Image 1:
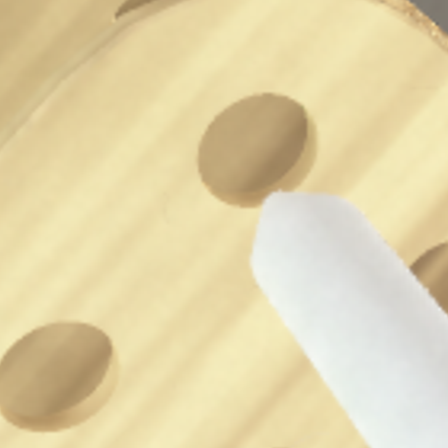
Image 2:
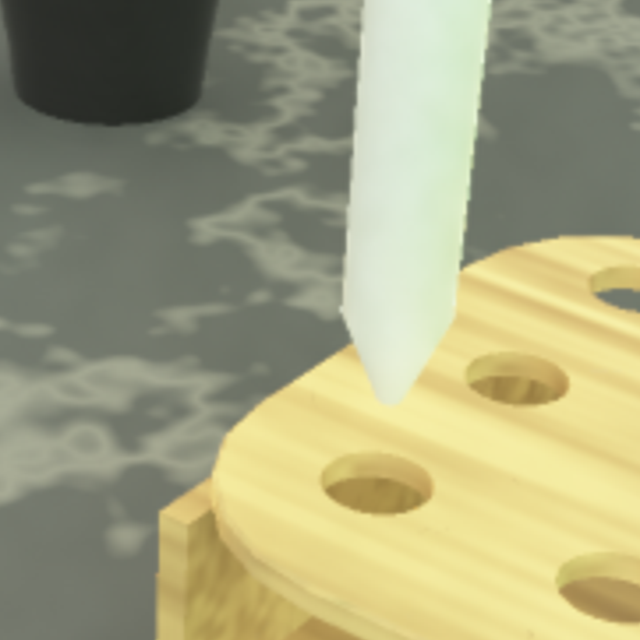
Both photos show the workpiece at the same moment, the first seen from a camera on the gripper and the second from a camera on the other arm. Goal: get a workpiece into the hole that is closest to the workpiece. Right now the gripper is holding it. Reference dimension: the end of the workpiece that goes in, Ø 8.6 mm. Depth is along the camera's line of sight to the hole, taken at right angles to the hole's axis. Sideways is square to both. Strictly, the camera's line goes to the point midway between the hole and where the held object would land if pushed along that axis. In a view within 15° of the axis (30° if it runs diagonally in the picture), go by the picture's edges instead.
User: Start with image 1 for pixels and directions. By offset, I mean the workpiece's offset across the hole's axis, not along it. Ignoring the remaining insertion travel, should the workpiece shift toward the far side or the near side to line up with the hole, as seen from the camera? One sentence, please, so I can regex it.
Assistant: It should shift toward the far side.
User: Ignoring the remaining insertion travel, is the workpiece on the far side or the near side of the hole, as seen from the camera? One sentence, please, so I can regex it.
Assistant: It is on the near side.
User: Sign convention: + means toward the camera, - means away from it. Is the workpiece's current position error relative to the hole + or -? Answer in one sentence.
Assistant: The error is +.
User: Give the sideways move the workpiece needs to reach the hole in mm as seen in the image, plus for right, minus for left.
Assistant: +1 mm
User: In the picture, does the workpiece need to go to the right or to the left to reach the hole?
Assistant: It needs to go to the right.
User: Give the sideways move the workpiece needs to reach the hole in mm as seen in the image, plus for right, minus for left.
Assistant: +1 mm
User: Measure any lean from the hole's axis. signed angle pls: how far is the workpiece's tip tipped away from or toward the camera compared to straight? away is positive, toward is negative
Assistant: +2°
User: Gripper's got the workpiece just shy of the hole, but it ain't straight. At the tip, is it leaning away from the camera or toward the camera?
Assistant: Away
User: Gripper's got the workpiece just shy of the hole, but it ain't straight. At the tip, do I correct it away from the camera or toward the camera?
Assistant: Toward
